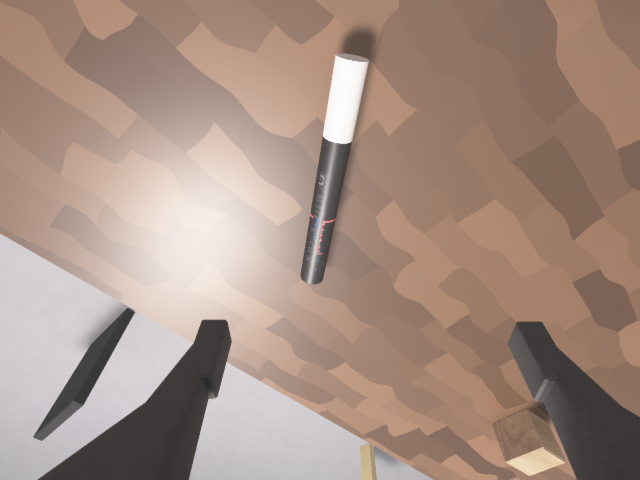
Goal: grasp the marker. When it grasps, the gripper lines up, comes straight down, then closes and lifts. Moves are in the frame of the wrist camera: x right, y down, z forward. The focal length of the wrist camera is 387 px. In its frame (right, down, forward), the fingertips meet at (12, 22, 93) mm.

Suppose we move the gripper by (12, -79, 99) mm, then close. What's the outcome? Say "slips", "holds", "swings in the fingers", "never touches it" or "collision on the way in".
never touches it

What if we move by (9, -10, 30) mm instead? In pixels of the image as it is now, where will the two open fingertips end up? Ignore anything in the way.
(279, 276) and (492, 276)

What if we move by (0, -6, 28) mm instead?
(250, 291) and (466, 292)

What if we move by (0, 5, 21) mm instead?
(246, 331) and (475, 333)

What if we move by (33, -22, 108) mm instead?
(341, 239) and (470, 239)

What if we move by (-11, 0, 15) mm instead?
(201, 317) and (442, 319)

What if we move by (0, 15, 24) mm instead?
(248, 361) and (471, 363)
